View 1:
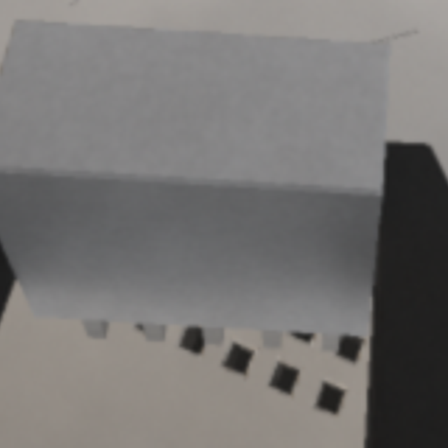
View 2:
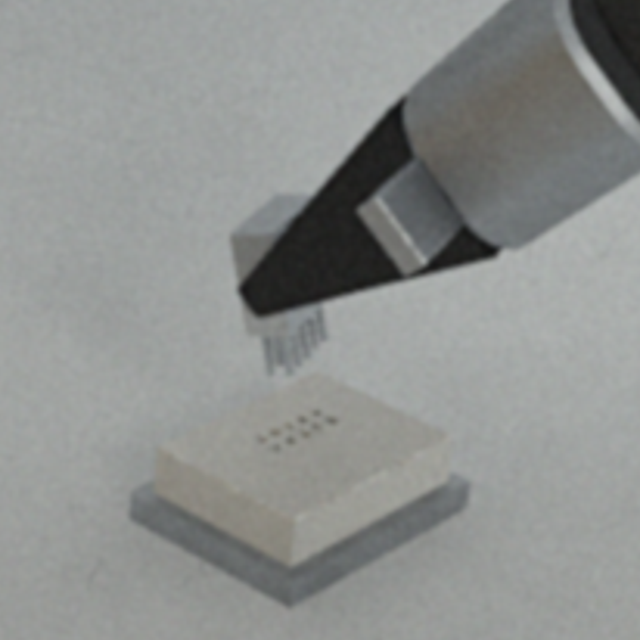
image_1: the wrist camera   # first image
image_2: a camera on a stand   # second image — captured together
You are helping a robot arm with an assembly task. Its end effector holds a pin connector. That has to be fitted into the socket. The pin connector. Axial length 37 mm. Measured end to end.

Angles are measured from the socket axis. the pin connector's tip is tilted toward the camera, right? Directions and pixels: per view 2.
yes
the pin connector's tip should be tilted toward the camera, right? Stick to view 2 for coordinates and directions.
no
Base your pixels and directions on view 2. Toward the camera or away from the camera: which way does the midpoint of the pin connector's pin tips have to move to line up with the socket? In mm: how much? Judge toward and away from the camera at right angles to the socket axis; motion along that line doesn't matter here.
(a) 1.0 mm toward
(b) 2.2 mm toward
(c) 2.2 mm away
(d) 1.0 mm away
d
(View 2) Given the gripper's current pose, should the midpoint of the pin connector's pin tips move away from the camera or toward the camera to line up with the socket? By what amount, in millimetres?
Away, 1.0 mm
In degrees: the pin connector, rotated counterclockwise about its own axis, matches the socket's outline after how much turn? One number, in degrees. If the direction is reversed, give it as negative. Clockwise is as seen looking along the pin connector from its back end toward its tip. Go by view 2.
-18
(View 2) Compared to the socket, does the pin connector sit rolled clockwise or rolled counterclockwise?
Counterclockwise
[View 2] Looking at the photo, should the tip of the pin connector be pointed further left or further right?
It should be pointed further left.
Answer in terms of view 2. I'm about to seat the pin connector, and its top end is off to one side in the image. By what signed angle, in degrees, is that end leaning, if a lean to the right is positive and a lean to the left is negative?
-13°
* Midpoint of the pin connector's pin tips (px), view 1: [219, 306]
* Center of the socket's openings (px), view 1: [249, 332]
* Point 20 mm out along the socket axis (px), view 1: [233, 314]
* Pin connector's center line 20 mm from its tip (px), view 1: [205, 210]
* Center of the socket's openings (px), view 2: [296, 429]
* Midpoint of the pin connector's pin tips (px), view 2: [298, 357]
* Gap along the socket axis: 20.4 mm
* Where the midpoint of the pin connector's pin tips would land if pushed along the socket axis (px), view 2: [291, 431]
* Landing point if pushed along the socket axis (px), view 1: [237, 325]
